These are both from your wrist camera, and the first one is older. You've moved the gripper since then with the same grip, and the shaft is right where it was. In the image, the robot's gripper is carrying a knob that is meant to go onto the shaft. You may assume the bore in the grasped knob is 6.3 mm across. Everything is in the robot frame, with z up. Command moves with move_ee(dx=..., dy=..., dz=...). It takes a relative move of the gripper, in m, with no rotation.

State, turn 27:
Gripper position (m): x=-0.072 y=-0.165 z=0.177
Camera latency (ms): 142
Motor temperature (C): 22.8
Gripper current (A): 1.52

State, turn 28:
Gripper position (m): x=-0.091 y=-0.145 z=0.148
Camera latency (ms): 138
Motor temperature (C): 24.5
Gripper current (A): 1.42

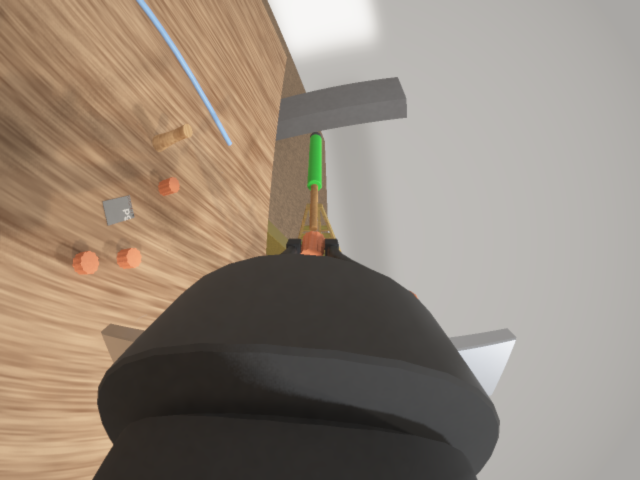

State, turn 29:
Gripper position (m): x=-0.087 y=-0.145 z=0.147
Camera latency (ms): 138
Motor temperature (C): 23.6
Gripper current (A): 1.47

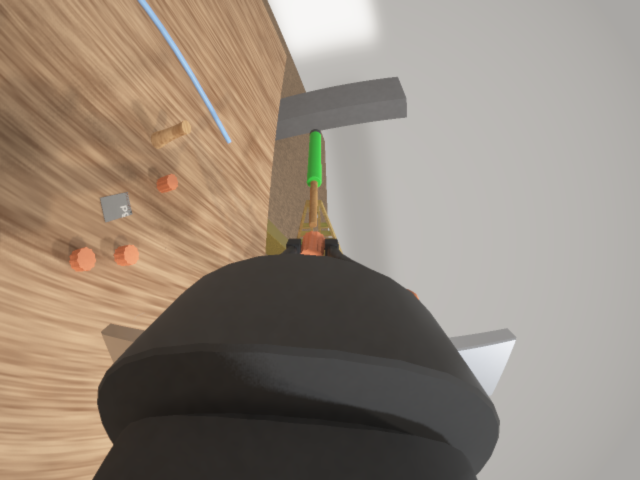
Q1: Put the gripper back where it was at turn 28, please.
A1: move_ee(dx=-0.004, dy=0.000, dz=0.001)
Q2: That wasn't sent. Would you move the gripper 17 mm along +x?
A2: move_ee(dx=0.017, dy=0.000, dz=0.000)
